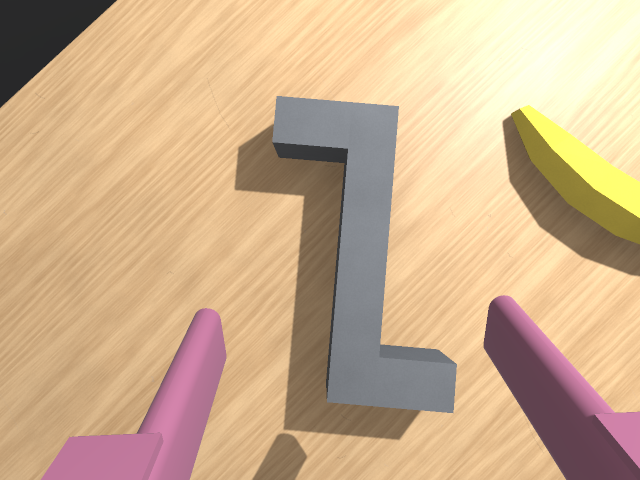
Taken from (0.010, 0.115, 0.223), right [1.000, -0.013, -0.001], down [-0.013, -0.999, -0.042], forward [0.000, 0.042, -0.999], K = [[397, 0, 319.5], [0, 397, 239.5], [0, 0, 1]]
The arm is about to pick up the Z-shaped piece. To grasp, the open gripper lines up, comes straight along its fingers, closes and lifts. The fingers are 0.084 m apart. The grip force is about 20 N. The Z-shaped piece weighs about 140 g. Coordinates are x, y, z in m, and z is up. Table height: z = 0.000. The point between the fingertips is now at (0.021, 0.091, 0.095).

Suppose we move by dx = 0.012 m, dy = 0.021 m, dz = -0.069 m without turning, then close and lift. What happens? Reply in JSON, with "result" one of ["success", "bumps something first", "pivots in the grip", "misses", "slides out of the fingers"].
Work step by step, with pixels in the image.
Open fingertips: (281, 266) and (451, 259)
Their height above the table: 0.026 m
Way in: clear.
The fingers overlap it by 0.010 m from their tips.
Width at the pads: 0.024 m
Once gripped, the pads press on it about 5° from head-on.
Weight: about 140 g
Center of mass: (360, 252)
The pads can hold that.
Answer: {"result": "success"}
